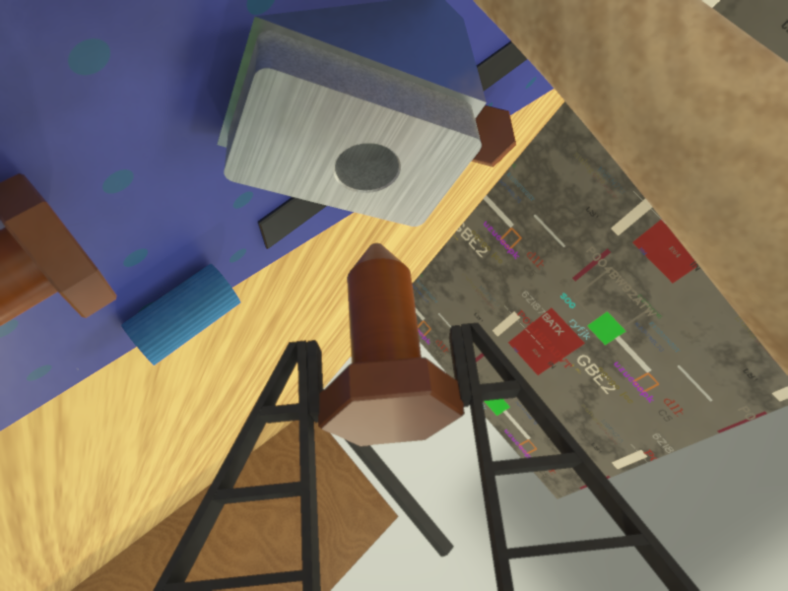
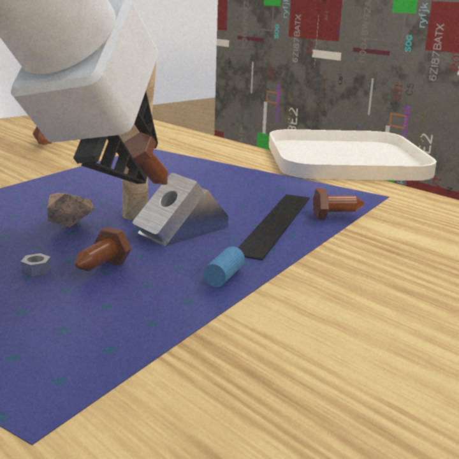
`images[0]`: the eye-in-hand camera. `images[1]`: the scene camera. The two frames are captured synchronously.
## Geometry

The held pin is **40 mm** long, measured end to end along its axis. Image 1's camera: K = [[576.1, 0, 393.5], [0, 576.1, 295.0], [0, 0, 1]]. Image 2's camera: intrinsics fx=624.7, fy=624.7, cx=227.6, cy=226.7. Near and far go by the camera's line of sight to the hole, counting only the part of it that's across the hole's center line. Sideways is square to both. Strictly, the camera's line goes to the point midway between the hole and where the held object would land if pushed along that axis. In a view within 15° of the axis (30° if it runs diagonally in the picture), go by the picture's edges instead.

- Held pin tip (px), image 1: (376, 247)
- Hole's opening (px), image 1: (367, 169)
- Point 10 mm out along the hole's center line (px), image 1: (370, 202)
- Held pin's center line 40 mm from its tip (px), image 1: (392, 421)
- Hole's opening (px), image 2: (168, 198)
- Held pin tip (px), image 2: (165, 183)
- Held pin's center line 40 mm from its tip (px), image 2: (134, 146)
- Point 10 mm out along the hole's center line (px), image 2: (161, 190)
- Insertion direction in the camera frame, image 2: [0.45, 0.56, 0.69]
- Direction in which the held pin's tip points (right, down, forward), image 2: [0.45, 0.56, 0.69]
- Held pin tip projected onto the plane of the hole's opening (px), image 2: (177, 196)
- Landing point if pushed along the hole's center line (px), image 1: (371, 192)
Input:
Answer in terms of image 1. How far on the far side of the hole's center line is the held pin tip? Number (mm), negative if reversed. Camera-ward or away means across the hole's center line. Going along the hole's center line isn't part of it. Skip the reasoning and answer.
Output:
8
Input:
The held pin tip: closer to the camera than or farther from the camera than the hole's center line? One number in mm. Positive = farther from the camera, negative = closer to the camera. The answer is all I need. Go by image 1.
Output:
8
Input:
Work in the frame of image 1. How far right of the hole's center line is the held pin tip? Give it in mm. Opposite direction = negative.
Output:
0
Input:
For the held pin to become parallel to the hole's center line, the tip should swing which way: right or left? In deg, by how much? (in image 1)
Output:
0°
